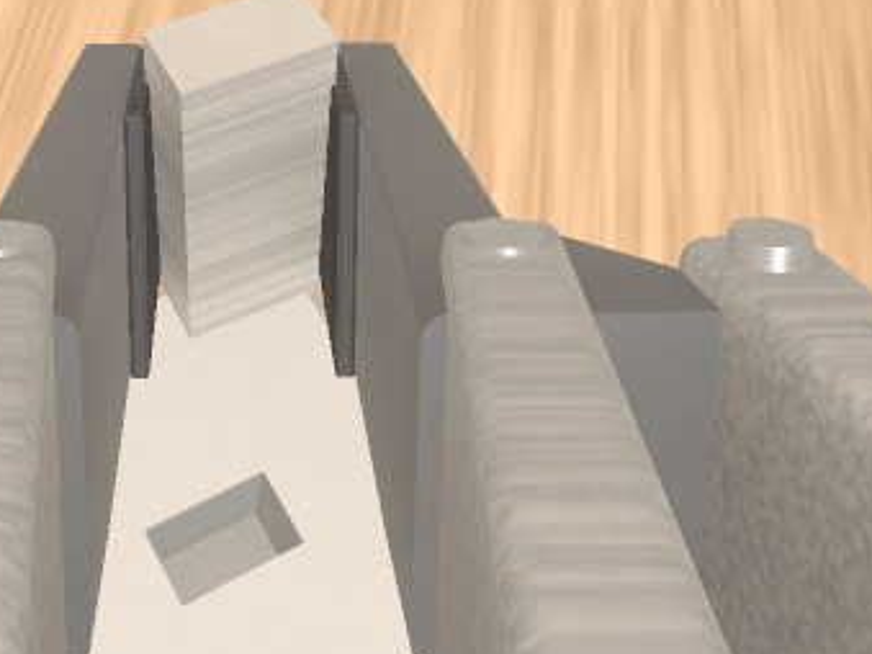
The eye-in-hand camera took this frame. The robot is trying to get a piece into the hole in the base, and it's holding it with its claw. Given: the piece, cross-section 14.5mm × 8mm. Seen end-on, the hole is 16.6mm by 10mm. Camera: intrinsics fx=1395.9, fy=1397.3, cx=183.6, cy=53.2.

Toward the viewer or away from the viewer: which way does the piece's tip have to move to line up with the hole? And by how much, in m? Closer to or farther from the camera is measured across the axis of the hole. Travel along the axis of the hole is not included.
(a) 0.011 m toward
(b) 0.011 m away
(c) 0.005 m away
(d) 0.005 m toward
a
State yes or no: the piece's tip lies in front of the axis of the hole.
no
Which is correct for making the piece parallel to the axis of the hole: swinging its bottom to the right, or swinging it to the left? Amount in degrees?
left, 4.2°
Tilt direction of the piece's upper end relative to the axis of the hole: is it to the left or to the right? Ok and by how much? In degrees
left, 4.2°
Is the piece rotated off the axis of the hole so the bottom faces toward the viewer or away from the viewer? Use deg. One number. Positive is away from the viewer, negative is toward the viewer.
-5.8
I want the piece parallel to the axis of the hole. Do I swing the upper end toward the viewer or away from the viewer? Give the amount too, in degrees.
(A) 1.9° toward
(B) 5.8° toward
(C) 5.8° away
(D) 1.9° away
B
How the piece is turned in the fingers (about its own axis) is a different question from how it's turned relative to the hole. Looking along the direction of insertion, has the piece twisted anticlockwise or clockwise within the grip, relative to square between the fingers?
anticlockwise
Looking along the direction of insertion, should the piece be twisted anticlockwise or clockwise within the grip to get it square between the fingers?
clockwise
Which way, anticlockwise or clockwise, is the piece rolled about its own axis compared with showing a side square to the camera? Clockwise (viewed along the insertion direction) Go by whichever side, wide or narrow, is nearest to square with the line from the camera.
anticlockwise
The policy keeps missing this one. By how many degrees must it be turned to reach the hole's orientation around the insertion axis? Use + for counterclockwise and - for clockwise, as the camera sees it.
3.4°
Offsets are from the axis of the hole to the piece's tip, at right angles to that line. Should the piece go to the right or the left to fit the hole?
It should go to the right.
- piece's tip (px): (239, 283)
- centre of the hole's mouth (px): (224, 536)
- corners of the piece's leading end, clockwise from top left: (158, 279), (284, 231), (320, 288), (190, 339)
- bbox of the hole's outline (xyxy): [144, 470, 304, 606]
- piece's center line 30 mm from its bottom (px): (239, 81)
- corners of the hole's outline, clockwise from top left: (144, 530), (263, 470), (304, 542), (182, 606)
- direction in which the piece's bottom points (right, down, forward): [0.03, 0.70, 0.71]
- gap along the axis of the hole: 0.042 m
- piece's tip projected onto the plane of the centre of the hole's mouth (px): (218, 446)
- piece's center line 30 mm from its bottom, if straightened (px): (260, 111)
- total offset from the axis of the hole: 0.011 m
